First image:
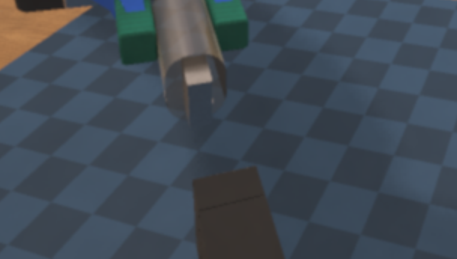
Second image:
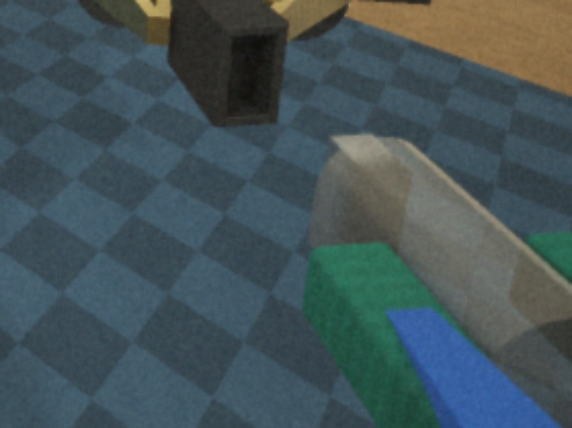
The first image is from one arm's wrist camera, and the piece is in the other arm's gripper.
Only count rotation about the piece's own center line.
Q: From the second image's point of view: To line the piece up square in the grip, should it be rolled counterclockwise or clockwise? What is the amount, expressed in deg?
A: 0°

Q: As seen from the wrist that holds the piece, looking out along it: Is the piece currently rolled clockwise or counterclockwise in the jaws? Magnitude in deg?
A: 0°
